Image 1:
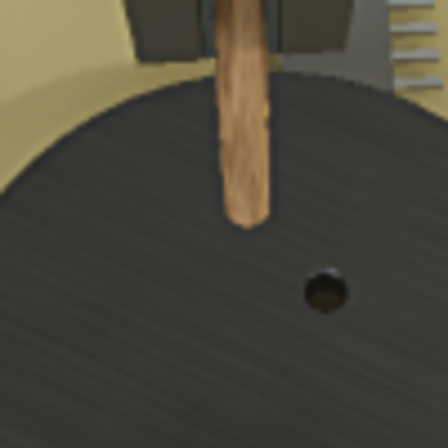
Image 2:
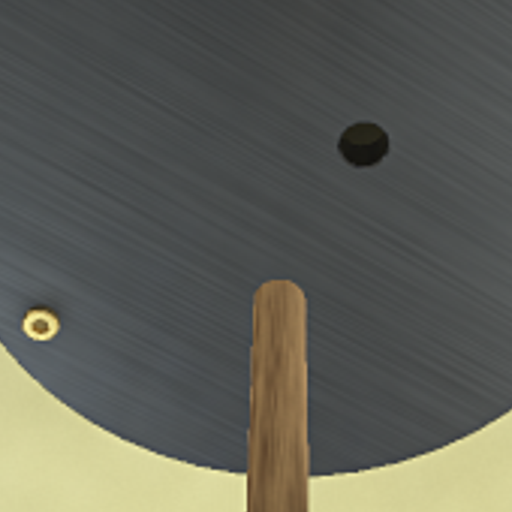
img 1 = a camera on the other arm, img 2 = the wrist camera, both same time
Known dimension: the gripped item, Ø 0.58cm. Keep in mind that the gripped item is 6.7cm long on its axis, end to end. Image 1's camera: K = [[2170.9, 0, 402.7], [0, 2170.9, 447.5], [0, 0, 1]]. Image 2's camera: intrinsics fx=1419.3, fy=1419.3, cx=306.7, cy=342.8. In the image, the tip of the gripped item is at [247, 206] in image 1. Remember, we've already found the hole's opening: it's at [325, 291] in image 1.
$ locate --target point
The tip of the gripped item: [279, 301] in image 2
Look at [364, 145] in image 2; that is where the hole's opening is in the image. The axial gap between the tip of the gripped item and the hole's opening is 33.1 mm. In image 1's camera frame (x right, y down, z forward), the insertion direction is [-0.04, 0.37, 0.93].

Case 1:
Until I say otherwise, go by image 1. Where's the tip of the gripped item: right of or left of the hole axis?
left
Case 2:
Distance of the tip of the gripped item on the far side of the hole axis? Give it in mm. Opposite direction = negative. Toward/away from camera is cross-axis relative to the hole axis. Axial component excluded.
-4
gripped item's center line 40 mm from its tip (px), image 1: [239, 37]
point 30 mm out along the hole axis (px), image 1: [328, 191]
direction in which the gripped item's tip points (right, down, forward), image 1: [-0.04, 0.37, 0.93]
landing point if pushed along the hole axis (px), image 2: [280, 165]
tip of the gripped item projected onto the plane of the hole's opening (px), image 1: [252, 315]
